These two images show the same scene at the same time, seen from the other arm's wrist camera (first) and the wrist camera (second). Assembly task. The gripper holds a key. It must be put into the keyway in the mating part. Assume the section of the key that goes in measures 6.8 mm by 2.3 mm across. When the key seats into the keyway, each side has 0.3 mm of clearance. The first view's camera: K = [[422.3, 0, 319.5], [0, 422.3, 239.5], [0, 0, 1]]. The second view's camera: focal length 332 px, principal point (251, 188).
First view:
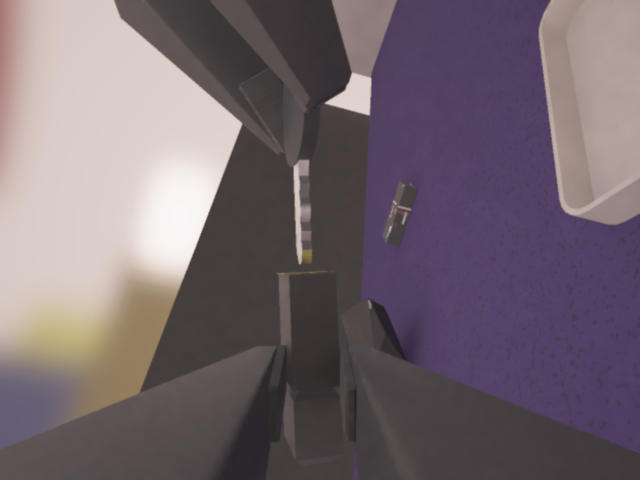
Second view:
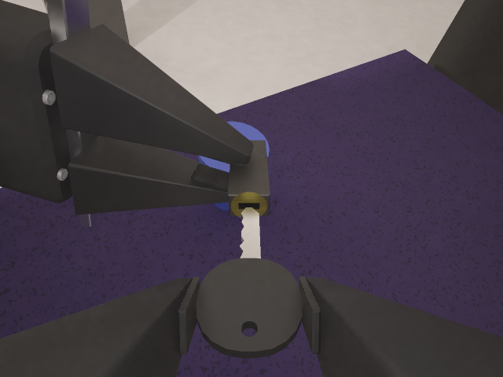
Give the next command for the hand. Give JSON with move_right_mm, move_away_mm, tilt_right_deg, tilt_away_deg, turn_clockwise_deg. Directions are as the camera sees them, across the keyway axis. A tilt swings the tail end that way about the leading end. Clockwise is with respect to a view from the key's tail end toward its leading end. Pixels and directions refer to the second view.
{"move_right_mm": 0.0, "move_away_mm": 0.0, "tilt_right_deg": 0, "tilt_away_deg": 0, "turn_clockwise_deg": 0}
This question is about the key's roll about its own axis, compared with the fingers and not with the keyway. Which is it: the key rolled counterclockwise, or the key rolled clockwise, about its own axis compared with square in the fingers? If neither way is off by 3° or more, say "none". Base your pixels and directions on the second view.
none
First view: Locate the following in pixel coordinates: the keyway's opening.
(305, 272)
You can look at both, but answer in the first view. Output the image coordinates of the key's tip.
(305, 263)
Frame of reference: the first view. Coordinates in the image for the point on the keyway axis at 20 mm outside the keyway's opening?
(302, 185)
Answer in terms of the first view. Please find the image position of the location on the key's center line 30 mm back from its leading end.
(300, 133)
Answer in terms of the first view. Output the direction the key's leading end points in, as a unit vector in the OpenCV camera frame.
[0.04, 1.00, -0.06]
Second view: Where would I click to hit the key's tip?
(249, 209)
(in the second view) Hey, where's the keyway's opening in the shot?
(249, 206)
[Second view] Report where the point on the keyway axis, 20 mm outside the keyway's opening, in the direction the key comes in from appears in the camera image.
(249, 249)
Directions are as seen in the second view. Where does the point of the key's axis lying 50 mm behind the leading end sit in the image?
(249, 354)
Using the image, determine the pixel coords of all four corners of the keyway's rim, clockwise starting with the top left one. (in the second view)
(238, 202), (259, 202), (259, 209), (238, 209)
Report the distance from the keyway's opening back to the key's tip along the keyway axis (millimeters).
2.0 mm
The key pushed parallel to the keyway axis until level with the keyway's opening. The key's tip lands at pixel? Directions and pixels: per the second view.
(249, 206)
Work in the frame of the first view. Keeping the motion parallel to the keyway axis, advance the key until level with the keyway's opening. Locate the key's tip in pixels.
(305, 272)
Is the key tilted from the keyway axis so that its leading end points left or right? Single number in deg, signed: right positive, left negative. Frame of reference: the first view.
0.0
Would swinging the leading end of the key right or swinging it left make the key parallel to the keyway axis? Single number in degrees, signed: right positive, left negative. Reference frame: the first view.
0.0
